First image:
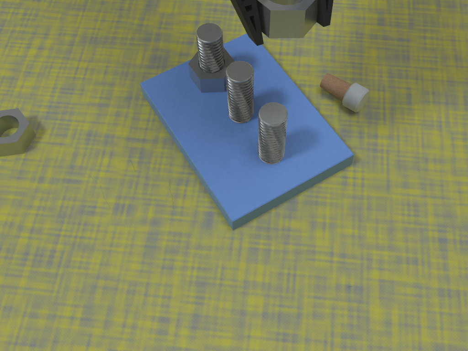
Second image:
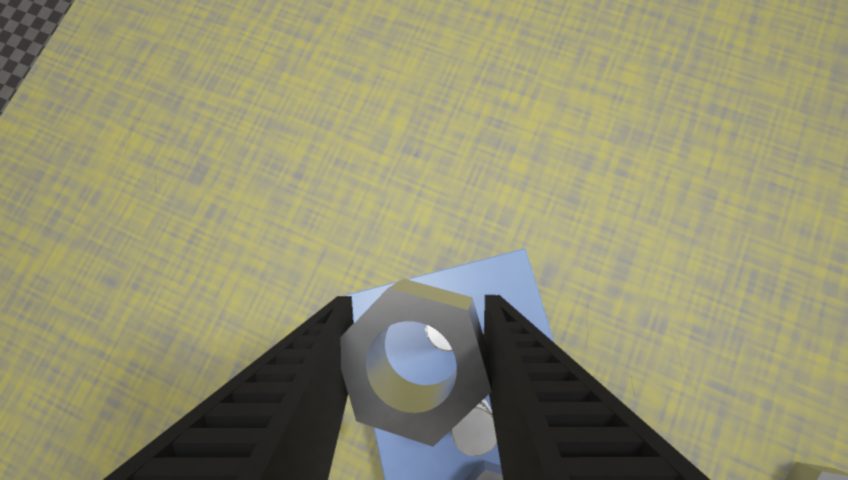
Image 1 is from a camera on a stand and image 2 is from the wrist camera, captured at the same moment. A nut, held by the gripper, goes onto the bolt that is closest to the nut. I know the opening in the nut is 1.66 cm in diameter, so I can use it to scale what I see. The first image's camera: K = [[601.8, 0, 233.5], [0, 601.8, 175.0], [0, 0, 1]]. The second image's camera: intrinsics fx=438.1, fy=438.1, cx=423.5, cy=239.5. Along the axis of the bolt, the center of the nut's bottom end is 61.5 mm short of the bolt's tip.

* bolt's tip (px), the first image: (273, 113)
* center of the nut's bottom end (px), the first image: (283, 23)
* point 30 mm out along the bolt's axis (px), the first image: (274, 77)
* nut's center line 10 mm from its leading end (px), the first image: (285, 3)
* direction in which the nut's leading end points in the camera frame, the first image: [0.00, 0.71, 0.70]
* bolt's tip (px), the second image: (448, 328)
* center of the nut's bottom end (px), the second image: (423, 346)
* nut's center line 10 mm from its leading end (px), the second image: (414, 360)
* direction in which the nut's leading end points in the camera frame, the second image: [0.17, -0.04, 0.99]
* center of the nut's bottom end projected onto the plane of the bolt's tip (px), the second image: (435, 340)
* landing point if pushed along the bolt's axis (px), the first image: (278, 105)
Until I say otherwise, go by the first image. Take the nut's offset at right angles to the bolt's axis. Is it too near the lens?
No
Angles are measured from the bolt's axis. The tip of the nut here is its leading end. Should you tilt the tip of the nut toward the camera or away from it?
away
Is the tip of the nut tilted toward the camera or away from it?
toward
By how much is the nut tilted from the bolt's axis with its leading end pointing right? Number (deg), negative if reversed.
-0.5
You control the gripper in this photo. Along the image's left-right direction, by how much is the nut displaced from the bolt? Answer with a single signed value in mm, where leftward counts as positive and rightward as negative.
-2.7 mm
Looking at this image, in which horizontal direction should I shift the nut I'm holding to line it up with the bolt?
To the left.
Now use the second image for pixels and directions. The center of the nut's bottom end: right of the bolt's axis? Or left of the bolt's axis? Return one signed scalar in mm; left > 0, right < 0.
4.5
